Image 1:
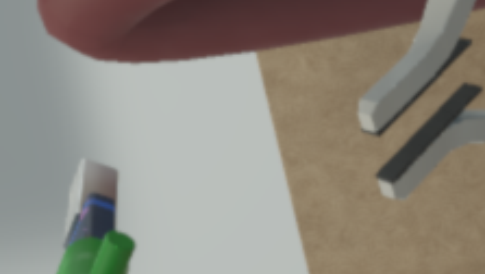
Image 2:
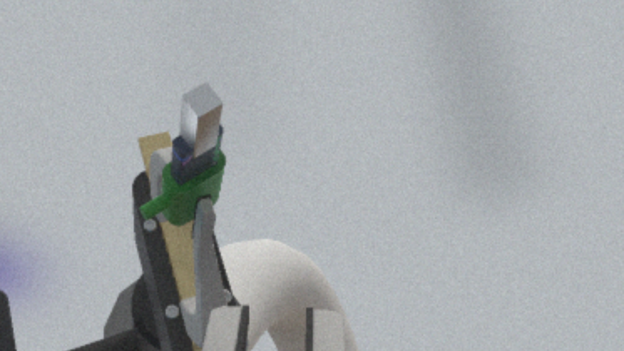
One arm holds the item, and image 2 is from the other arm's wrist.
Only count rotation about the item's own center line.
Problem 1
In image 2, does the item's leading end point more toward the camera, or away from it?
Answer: Toward
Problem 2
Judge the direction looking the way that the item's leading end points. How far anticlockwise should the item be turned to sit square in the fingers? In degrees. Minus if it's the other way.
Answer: 19
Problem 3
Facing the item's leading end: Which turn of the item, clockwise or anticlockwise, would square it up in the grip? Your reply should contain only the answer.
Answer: Clockwise
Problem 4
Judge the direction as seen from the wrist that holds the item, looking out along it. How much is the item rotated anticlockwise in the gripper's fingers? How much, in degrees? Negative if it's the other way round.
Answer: -19
